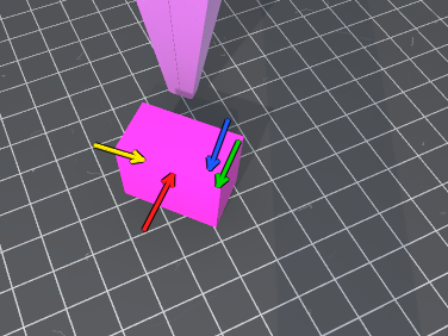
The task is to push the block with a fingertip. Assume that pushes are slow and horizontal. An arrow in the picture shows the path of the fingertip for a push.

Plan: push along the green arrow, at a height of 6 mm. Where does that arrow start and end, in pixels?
From (238, 141) to (218, 185)

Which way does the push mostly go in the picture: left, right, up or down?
down

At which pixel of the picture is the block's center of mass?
(180, 166)

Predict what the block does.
It slides, and turns clockwise by about 25° (seen from above).
